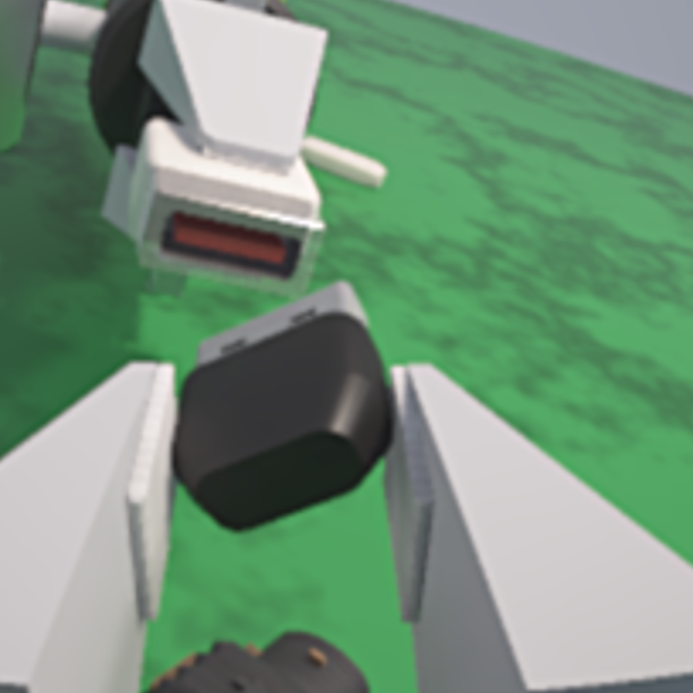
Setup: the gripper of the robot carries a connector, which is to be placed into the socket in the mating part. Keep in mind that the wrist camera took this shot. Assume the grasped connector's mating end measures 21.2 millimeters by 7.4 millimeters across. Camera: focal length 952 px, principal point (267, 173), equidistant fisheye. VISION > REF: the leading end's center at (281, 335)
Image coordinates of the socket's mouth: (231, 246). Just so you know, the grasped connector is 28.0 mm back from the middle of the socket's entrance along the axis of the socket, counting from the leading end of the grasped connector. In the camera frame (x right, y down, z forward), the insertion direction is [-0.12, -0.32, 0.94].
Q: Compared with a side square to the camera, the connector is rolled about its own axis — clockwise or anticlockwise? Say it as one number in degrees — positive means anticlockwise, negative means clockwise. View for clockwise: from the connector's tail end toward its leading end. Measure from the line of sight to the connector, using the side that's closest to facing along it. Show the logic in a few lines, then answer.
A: Across its leading end, its midline runs from (207, 366) to (358, 302)
Square to the camera, that would run from (197, 334) to (365, 335)
So it's rolled about 27° anticlockwise
So: +27
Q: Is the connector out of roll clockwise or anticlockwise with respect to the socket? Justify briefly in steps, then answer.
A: Across its leading end, its midline runs from (207, 366) to (358, 302)
Matched to the socket, that would run from (200, 314) to (361, 355)
So it's rolled about 42° anticlockwise
So: Anticlockwise
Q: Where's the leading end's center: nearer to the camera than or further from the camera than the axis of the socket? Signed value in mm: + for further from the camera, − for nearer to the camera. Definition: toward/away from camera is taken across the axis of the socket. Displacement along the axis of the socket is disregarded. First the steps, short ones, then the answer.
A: Leading end at (281, 335), socket at (231, 246)
Gap along the axis ≈ 28.0 mm
Pushed straight in, it lands at (257, 248)
Its miss has a component of 8.1 px further from the camera
Scale that way ≈ 6.01 px/mm
Offset = 8.1 / 6.01 = 1.3 mm
So: +1.3
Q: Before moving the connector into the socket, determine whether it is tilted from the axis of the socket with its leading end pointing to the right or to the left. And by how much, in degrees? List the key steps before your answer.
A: Leading end at (281, 335)
30 mm back along its center line: (280, 479)
If it were straight, that would be at (322, 476)
The difference has a component of 41.3 px to the left
At about 10.16 px/mm, that's 41.3 / 10.16 = 4.1 mm
Its tail end leans asin(4.1 / 30) = 8° that way, so its leading end points to the right
So: Right, 8°
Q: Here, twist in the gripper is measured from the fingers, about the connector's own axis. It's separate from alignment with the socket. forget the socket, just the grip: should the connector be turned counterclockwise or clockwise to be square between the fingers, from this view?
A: clockwise
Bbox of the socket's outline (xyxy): [156, 208, 305, 283]
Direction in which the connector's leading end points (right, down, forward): [0.02, -0.32, 0.95]
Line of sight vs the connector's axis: 29°
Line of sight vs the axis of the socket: 23°
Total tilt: 8°
